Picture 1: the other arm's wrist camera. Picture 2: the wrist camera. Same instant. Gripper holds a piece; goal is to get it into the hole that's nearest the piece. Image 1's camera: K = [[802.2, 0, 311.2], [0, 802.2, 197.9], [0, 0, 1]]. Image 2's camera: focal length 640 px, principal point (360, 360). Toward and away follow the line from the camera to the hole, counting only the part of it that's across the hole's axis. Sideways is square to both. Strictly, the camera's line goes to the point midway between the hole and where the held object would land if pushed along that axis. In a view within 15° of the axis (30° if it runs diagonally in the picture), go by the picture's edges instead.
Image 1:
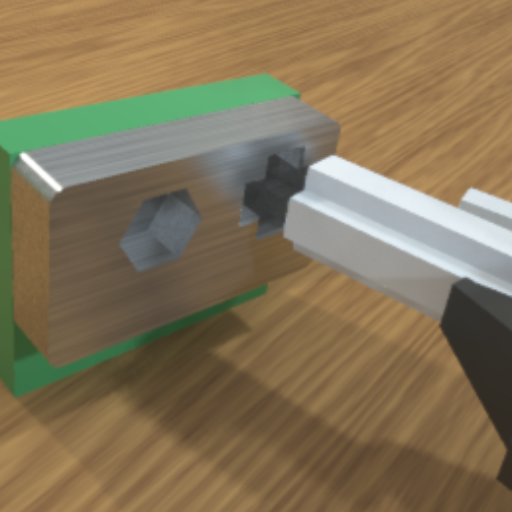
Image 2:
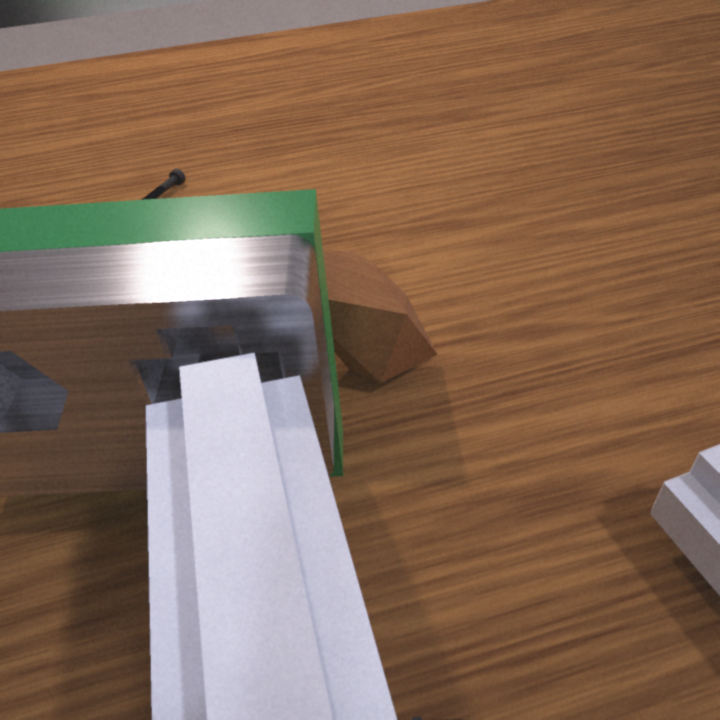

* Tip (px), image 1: (310, 201)
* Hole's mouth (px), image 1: (280, 193)
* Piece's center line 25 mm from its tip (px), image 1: (366, 227)
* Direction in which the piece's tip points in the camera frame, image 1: [-0.83, -0.38, 0.41]
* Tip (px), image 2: (229, 411)
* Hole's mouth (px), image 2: (212, 383)
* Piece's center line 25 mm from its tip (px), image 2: (242, 493)
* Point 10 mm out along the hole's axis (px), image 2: (206, 412)
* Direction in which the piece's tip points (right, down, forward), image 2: [-0.25, -0.64, 0.72]
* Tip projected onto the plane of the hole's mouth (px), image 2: (235, 379)
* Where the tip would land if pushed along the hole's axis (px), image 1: (291, 188)
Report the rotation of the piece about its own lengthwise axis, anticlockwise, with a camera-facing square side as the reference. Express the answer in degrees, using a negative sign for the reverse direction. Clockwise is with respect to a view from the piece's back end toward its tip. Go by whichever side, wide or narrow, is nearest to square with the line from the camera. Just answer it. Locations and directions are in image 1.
30
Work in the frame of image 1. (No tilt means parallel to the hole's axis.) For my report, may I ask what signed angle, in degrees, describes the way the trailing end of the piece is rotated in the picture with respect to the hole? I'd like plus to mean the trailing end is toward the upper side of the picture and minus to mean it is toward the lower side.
+9°
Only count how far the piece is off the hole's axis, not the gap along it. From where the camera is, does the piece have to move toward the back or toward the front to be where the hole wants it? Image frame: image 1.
front
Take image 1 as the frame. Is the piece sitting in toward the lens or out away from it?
out
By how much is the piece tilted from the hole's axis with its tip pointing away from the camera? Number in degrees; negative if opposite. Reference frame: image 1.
-10
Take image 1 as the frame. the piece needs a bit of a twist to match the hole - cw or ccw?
ccw
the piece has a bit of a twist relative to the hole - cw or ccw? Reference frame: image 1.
cw
